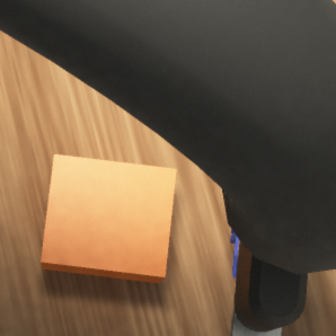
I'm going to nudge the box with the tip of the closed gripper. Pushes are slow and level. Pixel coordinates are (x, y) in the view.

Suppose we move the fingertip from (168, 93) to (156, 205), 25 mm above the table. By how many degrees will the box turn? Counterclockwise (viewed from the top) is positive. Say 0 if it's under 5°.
-20
